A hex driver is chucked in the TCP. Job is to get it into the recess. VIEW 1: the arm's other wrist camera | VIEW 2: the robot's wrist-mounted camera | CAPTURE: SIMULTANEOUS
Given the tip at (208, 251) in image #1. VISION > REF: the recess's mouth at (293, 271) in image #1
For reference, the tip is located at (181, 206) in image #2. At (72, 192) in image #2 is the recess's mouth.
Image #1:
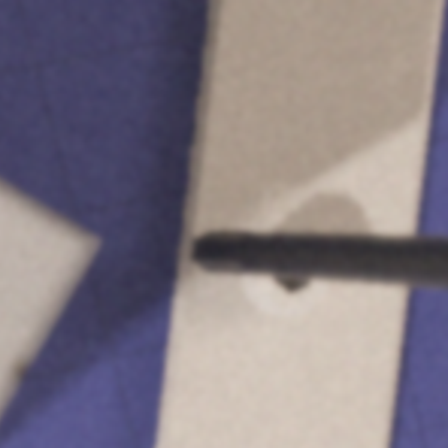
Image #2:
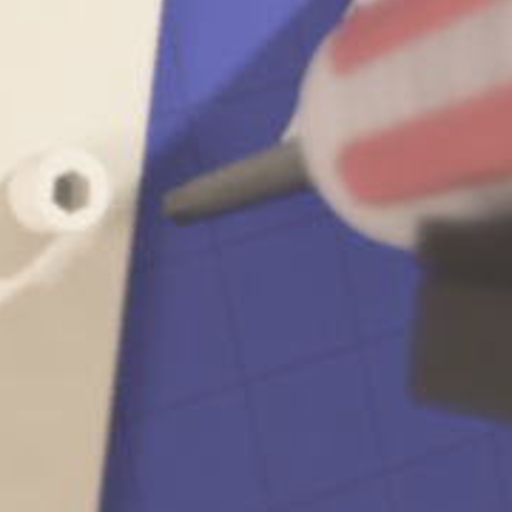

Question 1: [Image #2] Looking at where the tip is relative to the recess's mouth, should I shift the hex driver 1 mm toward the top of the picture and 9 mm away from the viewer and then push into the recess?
Not yet. That move goes the wrong way. Swing the hex driver's rear end 4 degrees toward the bottom of the picture and 16 degrees away from the viewer, pivoting on its tip. Roll it 2 degrees clockwise, as seen from its rear end. Move the hex driver 1 mm toward the top of the picture and 9 mm toward the viewer. Then guide it straight in.
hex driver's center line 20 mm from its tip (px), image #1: (313, 256)
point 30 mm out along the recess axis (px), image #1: (371, 245)
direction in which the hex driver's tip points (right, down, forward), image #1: [-0.57, -0.15, 0.81]
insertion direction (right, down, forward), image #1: [-0.34, -0.08, 0.94]
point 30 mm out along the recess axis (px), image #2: (231, 196)
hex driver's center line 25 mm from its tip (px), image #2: (245, 184)
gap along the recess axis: 5 mm
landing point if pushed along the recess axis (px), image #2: (158, 205)
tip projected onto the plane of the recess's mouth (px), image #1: (200, 255)

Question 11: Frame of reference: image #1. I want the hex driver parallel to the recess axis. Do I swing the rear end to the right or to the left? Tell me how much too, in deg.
left, 15 degrees

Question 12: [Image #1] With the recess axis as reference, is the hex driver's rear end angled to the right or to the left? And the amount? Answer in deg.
right, 15 degrees

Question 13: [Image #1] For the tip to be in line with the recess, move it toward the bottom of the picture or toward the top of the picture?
down

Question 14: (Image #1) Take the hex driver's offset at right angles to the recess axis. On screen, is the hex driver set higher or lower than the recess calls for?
higher
